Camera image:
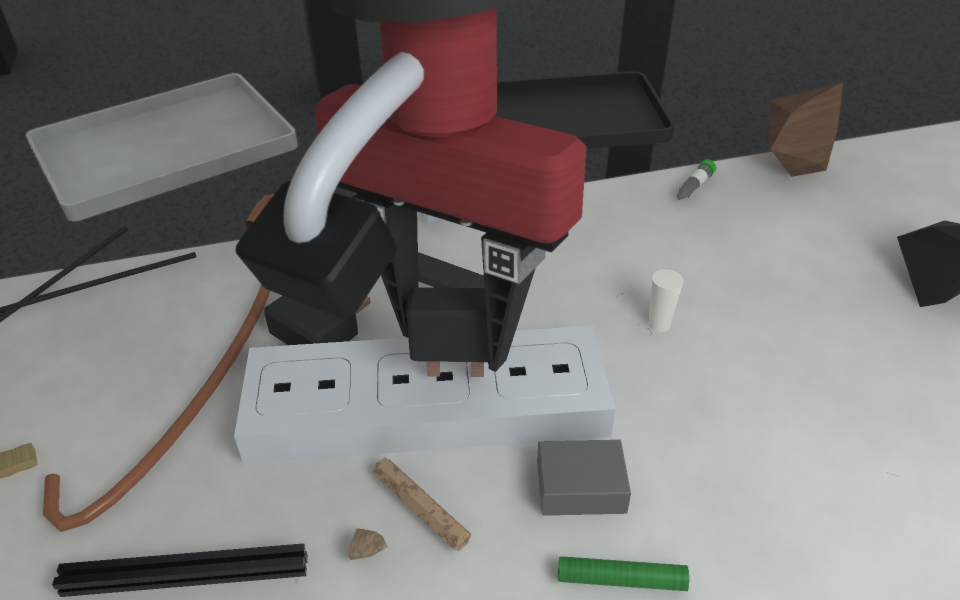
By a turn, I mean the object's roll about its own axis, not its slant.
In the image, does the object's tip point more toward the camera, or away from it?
Away
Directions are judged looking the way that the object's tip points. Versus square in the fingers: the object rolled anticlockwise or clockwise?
Anticlockwise
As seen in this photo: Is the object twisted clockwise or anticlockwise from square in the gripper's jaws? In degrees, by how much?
Anticlockwise, 30°
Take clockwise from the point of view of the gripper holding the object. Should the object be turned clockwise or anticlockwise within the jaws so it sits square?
Clockwise
